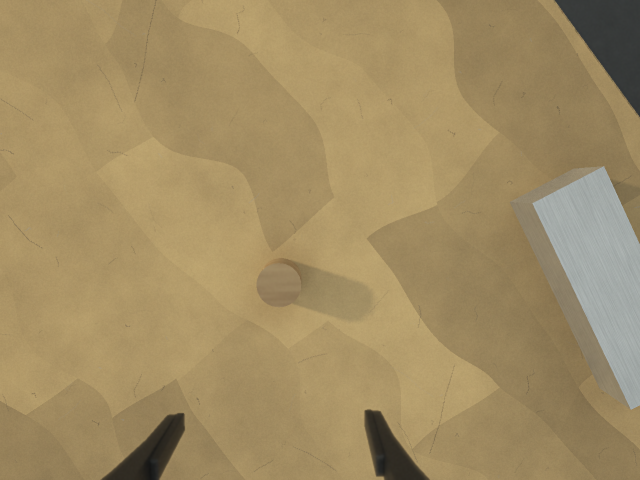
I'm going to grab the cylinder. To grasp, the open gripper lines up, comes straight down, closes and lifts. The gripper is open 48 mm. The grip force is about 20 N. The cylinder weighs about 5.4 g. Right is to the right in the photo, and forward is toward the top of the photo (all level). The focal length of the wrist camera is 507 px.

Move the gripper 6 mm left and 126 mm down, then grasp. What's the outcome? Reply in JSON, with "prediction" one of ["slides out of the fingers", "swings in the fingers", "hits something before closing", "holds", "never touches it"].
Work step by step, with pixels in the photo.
Open fingertips: (233, 310) and (327, 308)
Their height above the table: 29 mm
Way in: clear.
Between the pads: nothing. They close 9 mm short of it.
Answer: {"prediction": "never touches it"}

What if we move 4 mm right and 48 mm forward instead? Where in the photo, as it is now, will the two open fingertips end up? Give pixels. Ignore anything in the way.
(195, 241) and (381, 239)

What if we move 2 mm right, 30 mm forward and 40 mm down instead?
(216, 283) and (356, 281)

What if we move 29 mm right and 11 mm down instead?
(295, 403) and (460, 400)

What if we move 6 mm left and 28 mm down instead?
(188, 382) and (337, 379)

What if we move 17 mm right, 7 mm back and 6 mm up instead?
(247, 456) and (433, 452)

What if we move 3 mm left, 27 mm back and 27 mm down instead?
(197, 463) and (344, 460)

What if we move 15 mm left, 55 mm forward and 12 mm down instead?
(138, 212) and (309, 211)
